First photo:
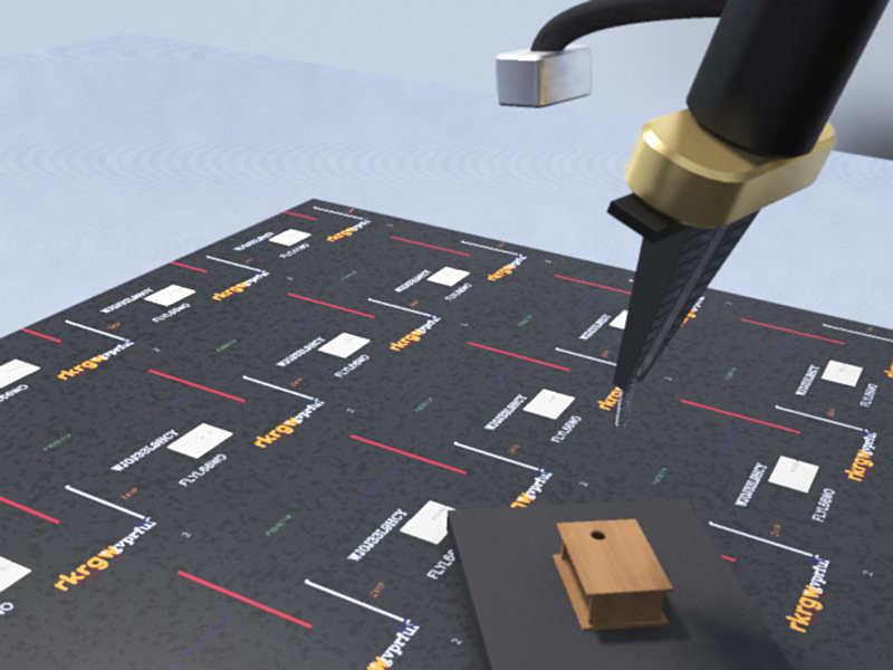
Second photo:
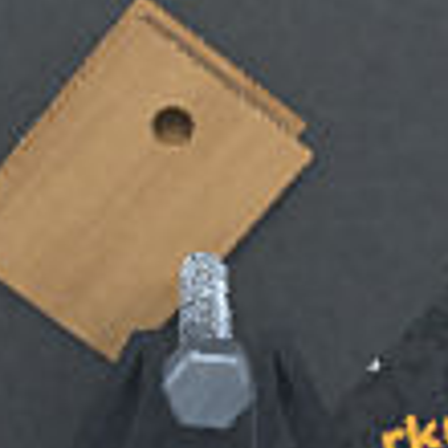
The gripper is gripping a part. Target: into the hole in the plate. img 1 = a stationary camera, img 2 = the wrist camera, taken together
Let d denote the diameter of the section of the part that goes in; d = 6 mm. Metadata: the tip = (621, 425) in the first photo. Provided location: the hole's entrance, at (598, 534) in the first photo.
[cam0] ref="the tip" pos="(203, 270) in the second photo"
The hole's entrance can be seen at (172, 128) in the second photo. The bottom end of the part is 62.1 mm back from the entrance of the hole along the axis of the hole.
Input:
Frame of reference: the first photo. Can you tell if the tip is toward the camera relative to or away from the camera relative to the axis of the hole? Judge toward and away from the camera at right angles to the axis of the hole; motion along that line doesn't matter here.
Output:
away

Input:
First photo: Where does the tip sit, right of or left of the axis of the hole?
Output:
right

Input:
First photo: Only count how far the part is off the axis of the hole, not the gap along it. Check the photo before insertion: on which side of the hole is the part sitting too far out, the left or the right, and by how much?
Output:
The right, 4 mm
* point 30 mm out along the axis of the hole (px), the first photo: (605, 484)
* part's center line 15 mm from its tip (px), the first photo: (625, 397)
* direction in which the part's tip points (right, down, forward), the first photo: [-0.07, 0.91, 0.40]
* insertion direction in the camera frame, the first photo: [-0.05, 0.91, 0.42]
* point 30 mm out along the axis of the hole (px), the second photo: (166, 182)
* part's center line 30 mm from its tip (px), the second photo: (208, 379)
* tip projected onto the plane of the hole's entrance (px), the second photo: (207, 134)
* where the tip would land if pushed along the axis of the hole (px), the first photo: (607, 530)

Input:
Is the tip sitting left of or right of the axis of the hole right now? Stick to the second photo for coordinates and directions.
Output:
right

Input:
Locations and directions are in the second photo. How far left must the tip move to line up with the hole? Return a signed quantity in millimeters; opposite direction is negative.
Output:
6
